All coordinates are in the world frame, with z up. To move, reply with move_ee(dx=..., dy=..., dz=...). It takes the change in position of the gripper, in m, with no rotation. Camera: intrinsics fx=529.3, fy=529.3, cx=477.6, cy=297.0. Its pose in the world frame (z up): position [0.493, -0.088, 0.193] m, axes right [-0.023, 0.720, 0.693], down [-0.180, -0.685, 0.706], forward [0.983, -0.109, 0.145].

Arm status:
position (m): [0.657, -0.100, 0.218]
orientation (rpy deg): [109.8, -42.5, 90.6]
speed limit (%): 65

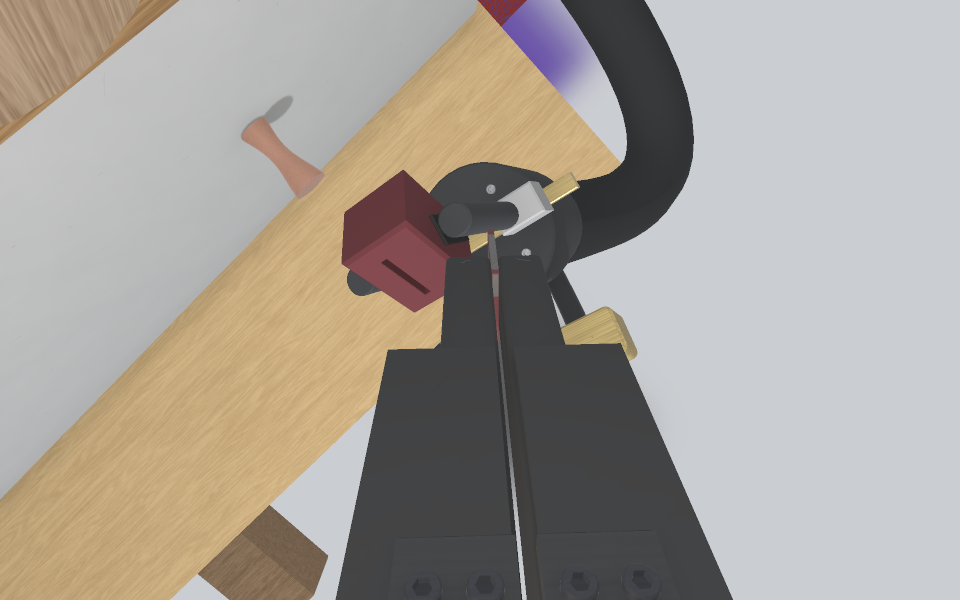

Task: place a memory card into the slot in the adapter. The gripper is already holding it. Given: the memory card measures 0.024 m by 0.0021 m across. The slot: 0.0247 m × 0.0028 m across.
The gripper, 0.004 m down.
move_ee(dx=0.000, dy=0.000, dz=-0.004)
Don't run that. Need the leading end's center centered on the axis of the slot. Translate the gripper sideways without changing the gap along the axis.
move_ee(dx=0.008, dy=-0.031, dz=-0.011)
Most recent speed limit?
65%
